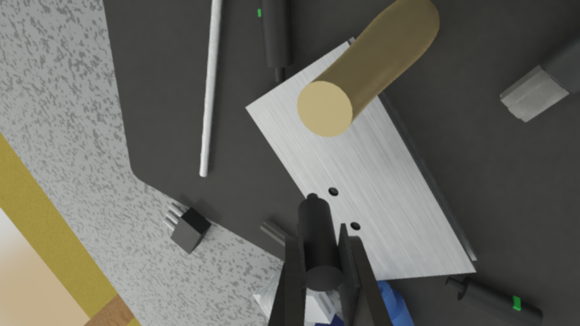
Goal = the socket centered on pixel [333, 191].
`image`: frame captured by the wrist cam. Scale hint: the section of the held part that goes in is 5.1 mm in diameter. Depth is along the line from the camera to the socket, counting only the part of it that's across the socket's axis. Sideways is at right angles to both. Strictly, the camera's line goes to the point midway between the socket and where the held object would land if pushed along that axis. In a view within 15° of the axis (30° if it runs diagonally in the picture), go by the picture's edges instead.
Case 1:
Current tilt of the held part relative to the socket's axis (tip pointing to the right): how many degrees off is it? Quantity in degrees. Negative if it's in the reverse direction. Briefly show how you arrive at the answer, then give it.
Tip at (312, 197)
30 mm back along its center line: (319, 252)
If it were straight, that would be at (277, 245)
The difference has a component of 38.3 px to the right
At about 2.88 px/mm, that's 38.3 / 2.88 = 13.3 mm
Its back end leans asin(13.3 / 30) = 26° that way, so its tip points to the left
Answer: -26
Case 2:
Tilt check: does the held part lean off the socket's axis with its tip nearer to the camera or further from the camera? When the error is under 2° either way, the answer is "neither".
Further
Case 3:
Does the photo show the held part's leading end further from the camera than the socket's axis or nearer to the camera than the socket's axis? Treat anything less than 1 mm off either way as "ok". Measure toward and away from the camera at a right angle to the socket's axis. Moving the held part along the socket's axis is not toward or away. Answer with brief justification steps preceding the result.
Tip at (312, 197), socket at (333, 191)
Gap along the axis ≈ 28.5 mm
Pushed straight in, it lands at (336, 163)
Its miss has a component of 24.7 px nearer to the camera
Scale that way ≈ 1.54 px/mm
Offset = 24.7 / 1.54 = 16.0 mm
Answer: Nearer
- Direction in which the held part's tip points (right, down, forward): [-0.03, -0.55, 0.83]
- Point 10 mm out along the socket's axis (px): (326, 203)
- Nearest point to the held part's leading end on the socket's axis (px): (310, 226)
